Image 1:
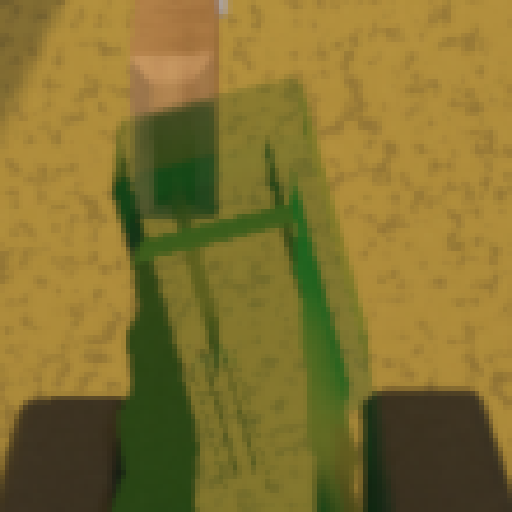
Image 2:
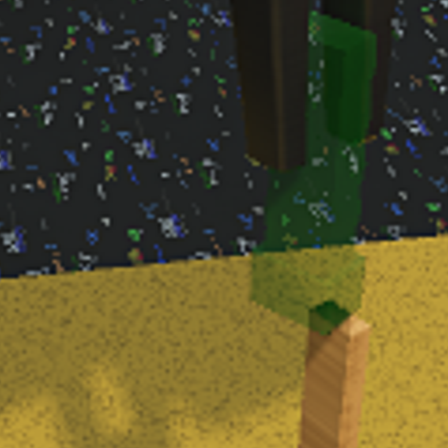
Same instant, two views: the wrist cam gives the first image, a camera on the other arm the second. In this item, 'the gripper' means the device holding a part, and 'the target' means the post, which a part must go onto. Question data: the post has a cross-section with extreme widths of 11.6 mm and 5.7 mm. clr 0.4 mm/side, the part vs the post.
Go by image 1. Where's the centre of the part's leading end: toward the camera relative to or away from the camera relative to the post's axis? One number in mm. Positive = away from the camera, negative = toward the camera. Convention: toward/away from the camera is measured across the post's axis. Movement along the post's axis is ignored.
5.4

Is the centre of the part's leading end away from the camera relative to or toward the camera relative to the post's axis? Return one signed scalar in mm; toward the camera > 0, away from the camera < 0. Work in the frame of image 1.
-5.4

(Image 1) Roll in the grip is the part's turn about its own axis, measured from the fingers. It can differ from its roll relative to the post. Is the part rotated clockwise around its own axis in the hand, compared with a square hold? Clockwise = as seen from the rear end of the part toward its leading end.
no

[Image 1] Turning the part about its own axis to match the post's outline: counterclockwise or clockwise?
clockwise

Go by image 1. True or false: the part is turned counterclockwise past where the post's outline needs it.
True

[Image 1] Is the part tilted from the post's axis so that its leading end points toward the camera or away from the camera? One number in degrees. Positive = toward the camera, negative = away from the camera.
0

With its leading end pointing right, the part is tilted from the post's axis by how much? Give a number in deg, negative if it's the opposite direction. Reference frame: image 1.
0
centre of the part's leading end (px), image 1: (241,225)
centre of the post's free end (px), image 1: (173,144)
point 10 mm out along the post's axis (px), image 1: (171,197)
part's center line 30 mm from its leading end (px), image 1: (246,420)
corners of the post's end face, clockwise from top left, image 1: (150,82), (192,81), (196,205), (154,206)
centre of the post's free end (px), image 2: (340,311)
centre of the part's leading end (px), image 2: (304,303)
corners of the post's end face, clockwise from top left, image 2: (320,303), (331,298), (361,319), (350,324)
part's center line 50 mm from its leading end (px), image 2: (323,73)
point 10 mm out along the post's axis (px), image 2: (344,269)
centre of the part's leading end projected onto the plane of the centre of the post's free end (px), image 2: (304,306)
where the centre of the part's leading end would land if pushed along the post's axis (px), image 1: (241,221)
